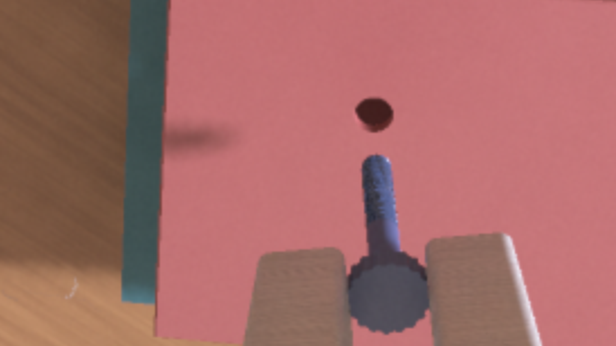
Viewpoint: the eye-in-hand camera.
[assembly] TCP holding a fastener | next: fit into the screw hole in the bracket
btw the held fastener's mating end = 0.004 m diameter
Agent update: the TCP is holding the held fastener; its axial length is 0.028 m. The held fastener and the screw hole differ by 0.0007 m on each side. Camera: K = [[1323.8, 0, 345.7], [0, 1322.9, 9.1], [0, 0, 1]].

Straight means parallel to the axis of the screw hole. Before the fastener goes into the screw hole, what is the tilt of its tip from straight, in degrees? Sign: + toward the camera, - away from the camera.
+3°
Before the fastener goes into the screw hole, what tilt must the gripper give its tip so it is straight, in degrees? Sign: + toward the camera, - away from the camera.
-3°
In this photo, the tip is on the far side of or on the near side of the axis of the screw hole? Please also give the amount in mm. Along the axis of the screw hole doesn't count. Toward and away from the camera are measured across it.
far side, 3 mm
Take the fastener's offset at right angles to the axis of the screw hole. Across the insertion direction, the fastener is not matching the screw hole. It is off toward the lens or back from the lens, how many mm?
Back from the lens, 3 mm.
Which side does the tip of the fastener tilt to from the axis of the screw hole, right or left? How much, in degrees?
left, 3°
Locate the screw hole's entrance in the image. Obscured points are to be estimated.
(373, 114)
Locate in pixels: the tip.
(376, 166)
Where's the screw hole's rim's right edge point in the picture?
(393, 114)
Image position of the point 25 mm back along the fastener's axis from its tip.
(387, 282)
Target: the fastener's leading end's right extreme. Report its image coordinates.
(391, 166)
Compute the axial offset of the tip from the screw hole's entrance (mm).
10 mm
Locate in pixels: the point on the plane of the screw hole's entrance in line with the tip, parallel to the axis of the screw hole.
(376, 131)
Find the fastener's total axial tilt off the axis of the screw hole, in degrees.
4°
